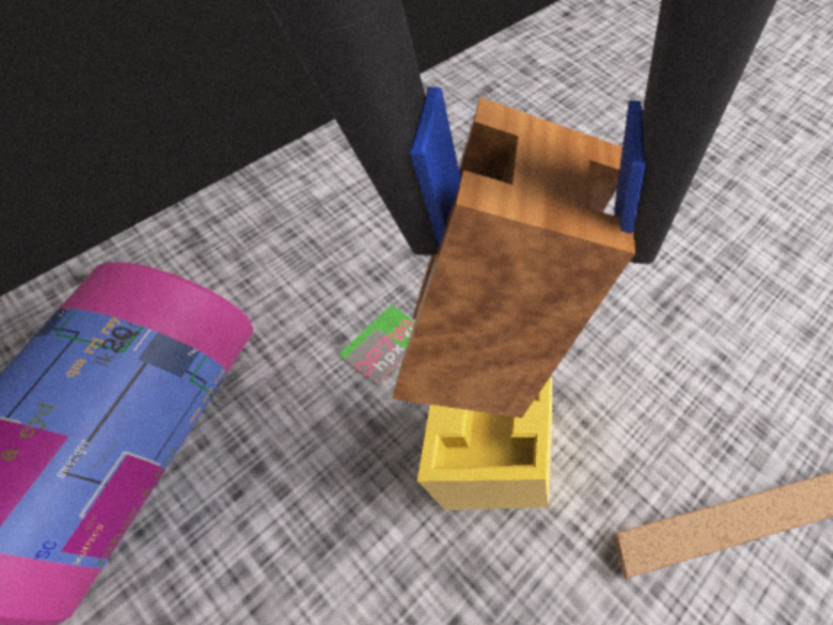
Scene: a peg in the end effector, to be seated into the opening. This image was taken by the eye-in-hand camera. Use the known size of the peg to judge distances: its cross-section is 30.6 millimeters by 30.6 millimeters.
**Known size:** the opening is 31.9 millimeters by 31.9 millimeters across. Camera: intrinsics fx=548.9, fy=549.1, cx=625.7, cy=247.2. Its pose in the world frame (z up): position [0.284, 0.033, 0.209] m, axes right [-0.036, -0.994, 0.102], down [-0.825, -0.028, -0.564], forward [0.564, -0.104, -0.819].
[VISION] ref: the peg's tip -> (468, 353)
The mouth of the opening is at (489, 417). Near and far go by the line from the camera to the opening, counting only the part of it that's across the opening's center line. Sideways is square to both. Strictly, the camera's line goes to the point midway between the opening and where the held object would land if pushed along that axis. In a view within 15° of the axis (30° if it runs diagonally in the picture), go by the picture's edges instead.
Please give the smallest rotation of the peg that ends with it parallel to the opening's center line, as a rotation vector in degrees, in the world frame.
[-20, -9, 0]

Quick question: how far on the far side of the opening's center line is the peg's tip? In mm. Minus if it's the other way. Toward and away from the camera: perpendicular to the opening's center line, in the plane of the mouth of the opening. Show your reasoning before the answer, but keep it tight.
Lower end at (468, 353), opening at (489, 417)
Gap along the axis ≈ 59.5 mm
Pushed straight in, it lands at (491, 423)
Its miss has a component of 6.8 px toward the camera
Scale that way ≈ 2.8 px/mm
Offset = 6.8 / 2.8 = 2.4 mm
So: -2.4

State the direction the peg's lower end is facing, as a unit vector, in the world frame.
[-0.15, 0.34, -0.93]

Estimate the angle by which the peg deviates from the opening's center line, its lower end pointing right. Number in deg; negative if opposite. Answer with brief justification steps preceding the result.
Lower end at (468, 353)
50 mm back along its center line: (529, 223)
If it were straight, that would be at (431, 242)
The difference has a component of 100.3 px right
At about 5.39 px/mm, that's 100.3 / 5.39 = 18.6 mm
Its top leans asin(18.6 / 50) = 22° that way, so its lower end points left
So: -22

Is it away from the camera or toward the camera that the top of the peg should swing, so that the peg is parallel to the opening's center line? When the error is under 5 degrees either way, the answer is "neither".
neither

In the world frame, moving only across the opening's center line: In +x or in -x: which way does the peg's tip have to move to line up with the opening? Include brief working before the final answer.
Move right ≈ 0.0 mm, along [0.39, -0.92, 0.00]
Move away from the camera ≈ 2.4 mm, along [0.92, 0.39, 0.00]
x: 0.0 × 0.39 + 2.4 × 0.92 = 2.2 mm
So: +x

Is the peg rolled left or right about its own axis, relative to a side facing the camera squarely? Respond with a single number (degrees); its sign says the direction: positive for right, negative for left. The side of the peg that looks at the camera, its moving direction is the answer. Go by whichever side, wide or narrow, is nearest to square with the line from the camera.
14

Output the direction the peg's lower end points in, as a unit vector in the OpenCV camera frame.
[-0.43, 0.64, 0.64]

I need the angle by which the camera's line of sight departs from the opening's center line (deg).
19 degrees

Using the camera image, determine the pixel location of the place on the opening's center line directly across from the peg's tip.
(465, 345)
